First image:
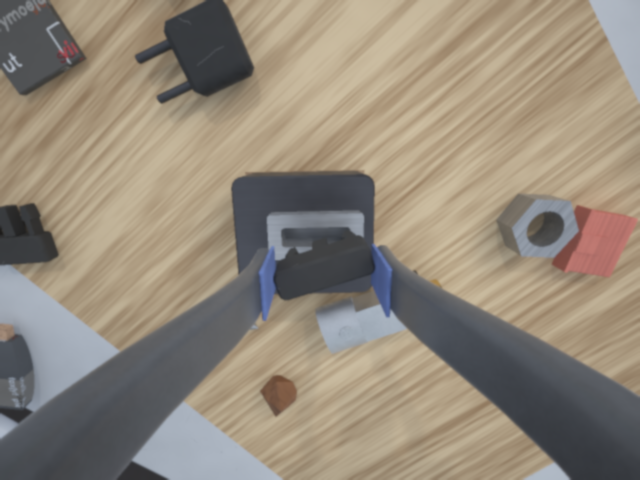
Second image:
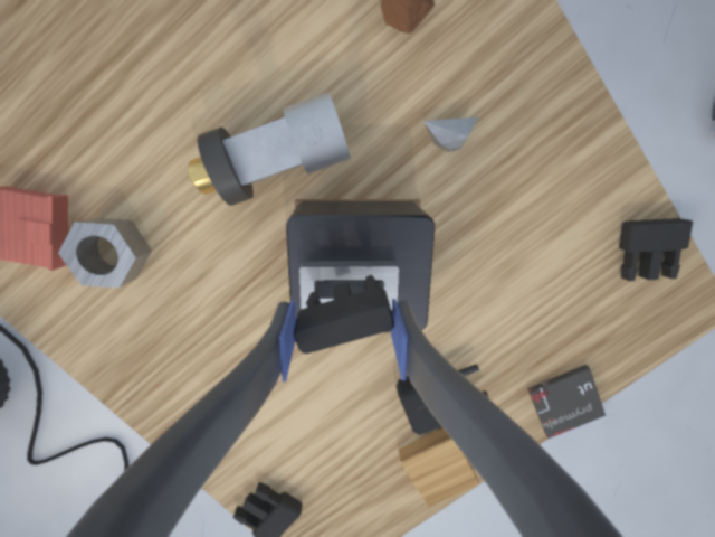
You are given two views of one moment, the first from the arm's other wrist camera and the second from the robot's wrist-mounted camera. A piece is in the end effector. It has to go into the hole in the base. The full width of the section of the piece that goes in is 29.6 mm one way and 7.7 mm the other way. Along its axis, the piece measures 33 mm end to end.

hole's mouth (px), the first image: [315, 237]
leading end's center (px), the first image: [321, 247]
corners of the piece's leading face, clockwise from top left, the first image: [288, 248], [349, 229], [354, 246], [294, 265]
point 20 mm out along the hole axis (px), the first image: [316, 249]
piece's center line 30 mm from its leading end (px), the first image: [323, 271]
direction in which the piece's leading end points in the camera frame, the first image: [-0.02, -0.25, 0.97]
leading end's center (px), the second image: [343, 291]
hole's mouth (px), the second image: [349, 289]
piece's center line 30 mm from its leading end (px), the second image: [344, 326]
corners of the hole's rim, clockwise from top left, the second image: [313, 280], [384, 279], [384, 298], [314, 298]
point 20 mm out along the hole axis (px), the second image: [350, 309]
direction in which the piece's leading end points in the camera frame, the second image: [-0.04, -0.33, 0.94]
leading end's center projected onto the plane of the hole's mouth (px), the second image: [343, 284]
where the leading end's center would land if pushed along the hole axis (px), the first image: [321, 242]
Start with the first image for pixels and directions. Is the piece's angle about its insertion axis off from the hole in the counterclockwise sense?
Yes.
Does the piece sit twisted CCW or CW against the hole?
It sits twisted 17° CCW.
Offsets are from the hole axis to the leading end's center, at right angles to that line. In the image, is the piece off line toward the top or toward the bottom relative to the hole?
Toward the bottom
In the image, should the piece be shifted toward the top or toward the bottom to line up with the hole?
Toward the top
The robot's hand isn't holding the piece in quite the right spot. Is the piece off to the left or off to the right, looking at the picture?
It's off to the right.
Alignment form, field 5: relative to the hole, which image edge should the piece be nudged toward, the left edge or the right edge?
Left edge
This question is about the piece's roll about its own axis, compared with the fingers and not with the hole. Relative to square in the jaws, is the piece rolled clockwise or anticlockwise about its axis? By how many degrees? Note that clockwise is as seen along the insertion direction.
anticlockwise, 17°
